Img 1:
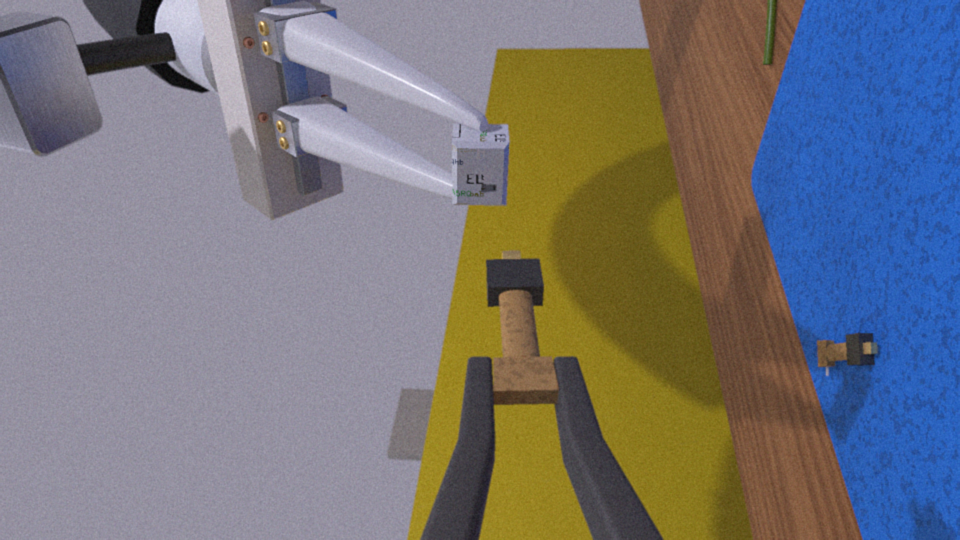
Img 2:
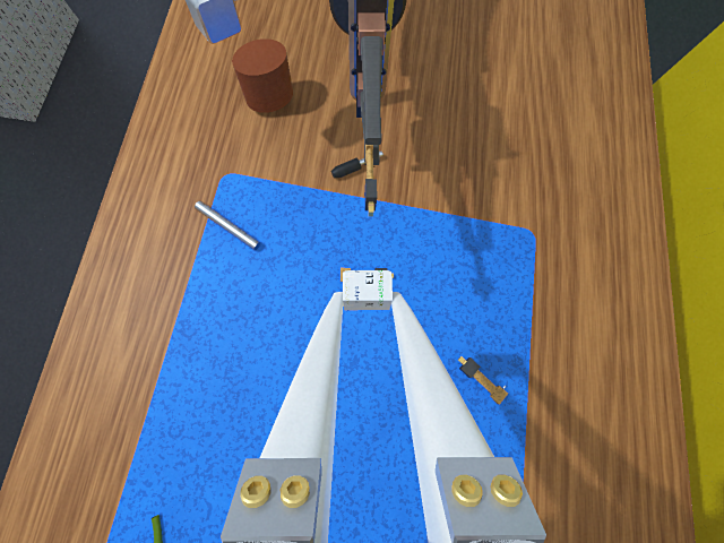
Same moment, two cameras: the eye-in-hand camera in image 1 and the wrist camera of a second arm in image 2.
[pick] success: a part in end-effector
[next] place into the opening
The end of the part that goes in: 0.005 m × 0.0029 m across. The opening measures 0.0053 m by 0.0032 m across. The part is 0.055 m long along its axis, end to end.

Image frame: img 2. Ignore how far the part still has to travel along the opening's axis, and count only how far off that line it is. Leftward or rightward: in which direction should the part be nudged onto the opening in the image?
Rightward
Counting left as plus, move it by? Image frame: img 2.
-1.5 mm
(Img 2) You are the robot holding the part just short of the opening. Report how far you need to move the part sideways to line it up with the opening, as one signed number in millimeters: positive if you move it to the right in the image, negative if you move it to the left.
+1.5 mm
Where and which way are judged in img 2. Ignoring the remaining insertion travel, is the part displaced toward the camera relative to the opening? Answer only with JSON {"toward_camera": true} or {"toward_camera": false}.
{"toward_camera": false}
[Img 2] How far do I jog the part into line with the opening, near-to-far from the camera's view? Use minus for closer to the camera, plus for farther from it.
-5.7 mm
